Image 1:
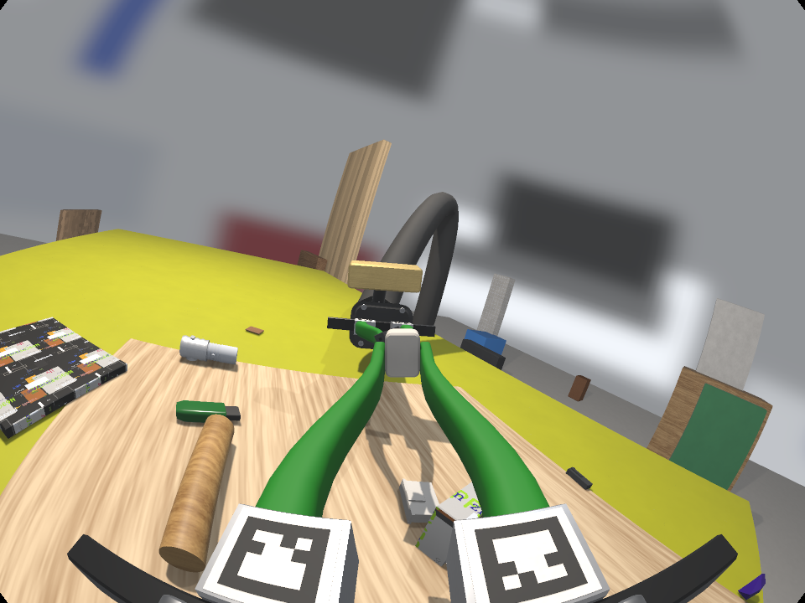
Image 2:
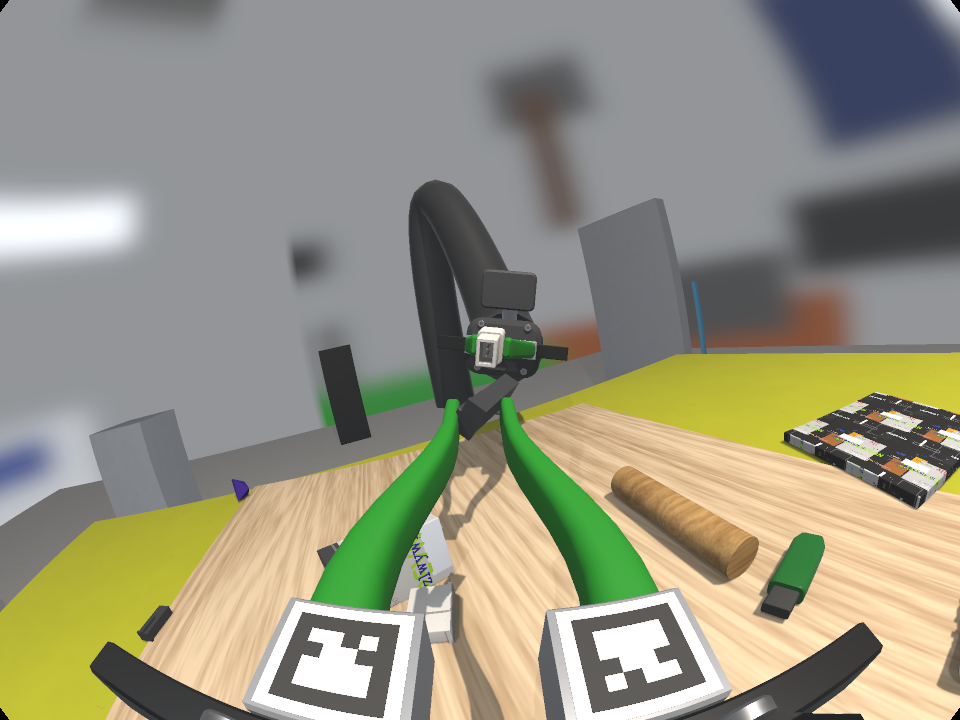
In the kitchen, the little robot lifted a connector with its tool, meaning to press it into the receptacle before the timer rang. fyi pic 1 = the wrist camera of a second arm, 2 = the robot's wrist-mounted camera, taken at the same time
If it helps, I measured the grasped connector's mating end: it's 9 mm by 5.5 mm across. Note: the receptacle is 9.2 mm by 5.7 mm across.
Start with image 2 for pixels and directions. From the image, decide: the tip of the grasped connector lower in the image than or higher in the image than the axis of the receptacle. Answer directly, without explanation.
Lower

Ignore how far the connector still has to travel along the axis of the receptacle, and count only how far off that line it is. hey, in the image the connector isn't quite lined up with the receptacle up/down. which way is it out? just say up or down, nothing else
down

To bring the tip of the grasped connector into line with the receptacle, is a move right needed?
No

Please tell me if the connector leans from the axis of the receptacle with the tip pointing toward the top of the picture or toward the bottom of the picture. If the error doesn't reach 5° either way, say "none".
none

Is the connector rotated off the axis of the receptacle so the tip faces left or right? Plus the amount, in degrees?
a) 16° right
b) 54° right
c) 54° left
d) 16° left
a

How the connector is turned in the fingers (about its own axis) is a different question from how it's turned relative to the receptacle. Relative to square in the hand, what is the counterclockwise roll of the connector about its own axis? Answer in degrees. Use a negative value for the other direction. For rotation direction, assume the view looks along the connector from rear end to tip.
-30

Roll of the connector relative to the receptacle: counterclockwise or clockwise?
Clockwise

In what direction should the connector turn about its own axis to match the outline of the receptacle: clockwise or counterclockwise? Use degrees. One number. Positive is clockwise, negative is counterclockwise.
-25
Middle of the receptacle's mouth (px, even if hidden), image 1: (402, 343)
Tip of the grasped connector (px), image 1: (381, 341)
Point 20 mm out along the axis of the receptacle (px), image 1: (402, 336)
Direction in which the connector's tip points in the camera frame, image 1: [-0.27, 0.00, -0.96]
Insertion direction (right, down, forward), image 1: [0.00, 0.04, -1.00]
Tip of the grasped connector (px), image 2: (506, 388)
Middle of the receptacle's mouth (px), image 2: (486, 353)
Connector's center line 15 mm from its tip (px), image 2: (489, 402)
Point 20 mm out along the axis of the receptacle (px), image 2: (479, 364)
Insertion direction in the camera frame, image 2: [0.13, -0.22, 0.97]
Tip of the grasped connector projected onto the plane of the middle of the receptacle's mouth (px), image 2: (511, 366)
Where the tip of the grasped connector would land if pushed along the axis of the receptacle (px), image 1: (376, 354)

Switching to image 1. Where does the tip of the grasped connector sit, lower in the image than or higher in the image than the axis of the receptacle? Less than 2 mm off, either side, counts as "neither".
Lower

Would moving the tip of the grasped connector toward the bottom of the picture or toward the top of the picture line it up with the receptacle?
Up

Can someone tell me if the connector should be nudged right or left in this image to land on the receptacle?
It should be nudged right.

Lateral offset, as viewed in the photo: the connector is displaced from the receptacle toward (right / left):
Left

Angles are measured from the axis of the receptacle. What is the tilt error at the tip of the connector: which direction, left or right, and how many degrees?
Left, 16°

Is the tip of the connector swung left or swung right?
It's swung left.
